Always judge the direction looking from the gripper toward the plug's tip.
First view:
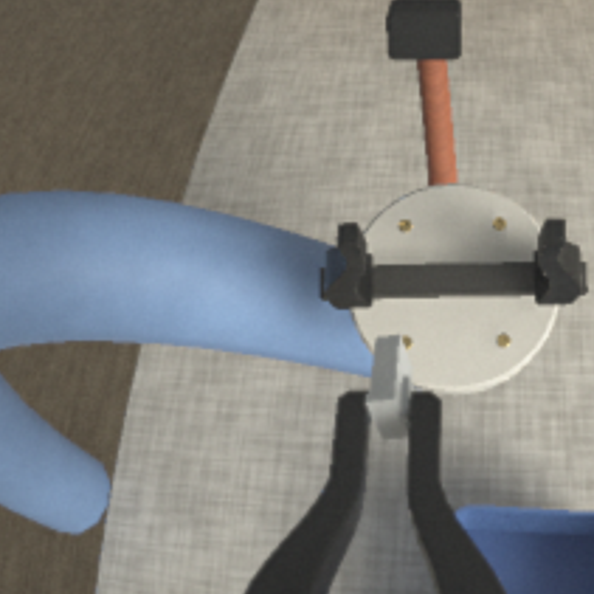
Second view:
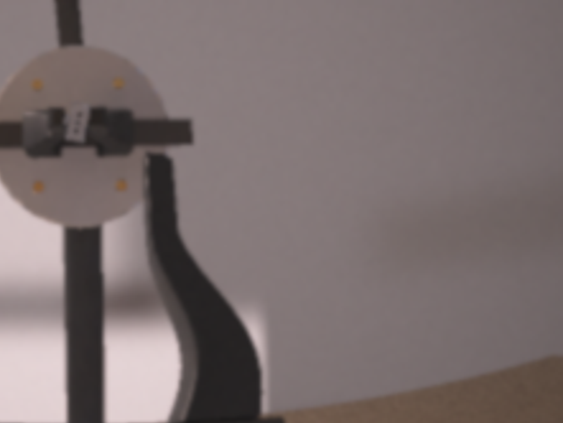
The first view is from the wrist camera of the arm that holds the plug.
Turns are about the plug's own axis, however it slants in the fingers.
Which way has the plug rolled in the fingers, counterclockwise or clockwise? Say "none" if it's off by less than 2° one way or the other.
counterclockwise
